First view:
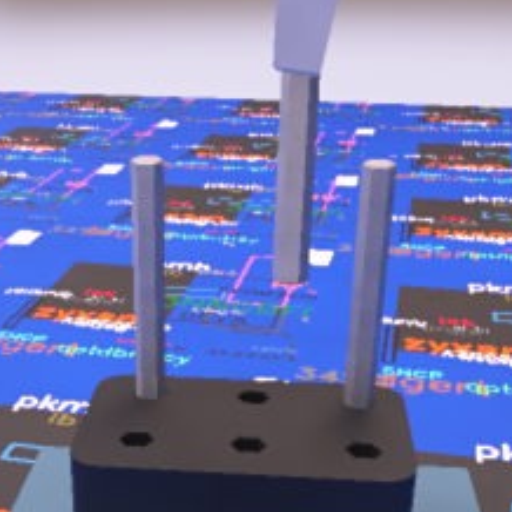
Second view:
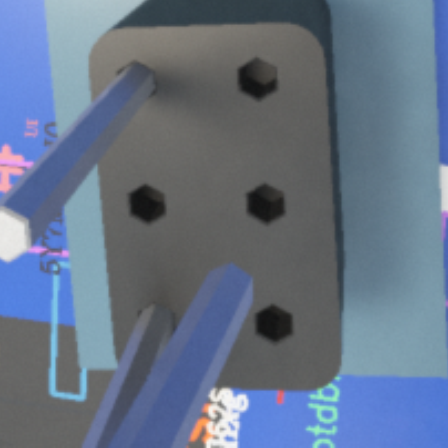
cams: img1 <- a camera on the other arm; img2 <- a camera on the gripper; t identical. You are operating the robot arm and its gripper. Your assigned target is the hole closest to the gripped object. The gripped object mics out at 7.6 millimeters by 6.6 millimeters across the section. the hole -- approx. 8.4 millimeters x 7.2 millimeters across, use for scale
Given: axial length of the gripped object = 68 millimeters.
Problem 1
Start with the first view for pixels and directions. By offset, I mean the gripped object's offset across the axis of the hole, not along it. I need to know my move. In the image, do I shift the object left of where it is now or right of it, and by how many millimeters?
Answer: Left of it, 7.4 mm
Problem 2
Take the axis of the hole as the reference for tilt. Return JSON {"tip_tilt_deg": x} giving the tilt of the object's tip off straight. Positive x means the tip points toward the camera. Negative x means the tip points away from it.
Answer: {"tip_tilt_deg": 8}
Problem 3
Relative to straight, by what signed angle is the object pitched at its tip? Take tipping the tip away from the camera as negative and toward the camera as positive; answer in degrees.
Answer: +8°
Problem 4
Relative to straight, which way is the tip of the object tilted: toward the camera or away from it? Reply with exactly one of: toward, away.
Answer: toward
